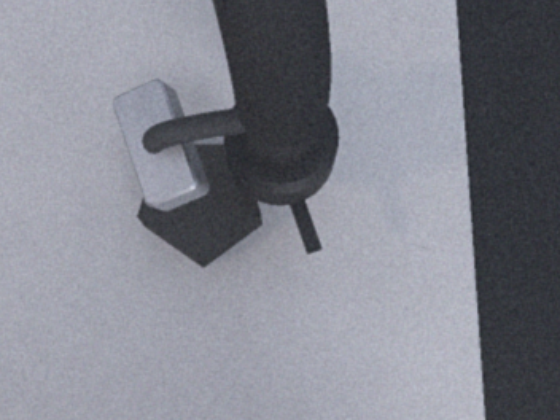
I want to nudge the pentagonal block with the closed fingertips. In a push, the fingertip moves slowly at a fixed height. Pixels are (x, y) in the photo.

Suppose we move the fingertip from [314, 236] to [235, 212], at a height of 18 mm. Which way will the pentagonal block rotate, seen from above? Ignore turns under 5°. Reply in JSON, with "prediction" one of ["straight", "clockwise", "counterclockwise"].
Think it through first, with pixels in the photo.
In the photo, it goes mostly left.
The center of mass is at [201, 201].
The push's line passes through the center of mass.
Pushing left, through the center of mass, slides it with almost no turn.
Answer: {"prediction": "straight"}
